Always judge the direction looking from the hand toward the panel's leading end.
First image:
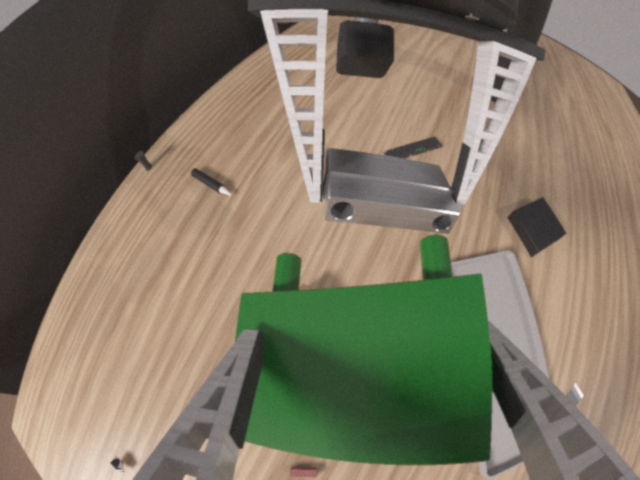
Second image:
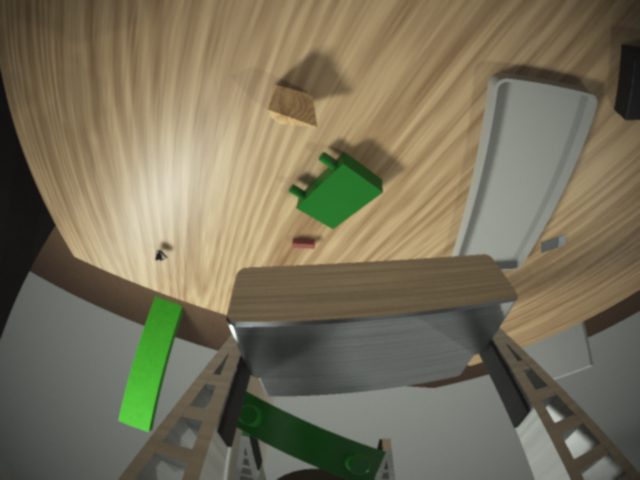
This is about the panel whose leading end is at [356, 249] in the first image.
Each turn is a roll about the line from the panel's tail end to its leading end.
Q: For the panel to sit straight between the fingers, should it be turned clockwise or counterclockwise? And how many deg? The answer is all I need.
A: Clockwise, 19 degrees
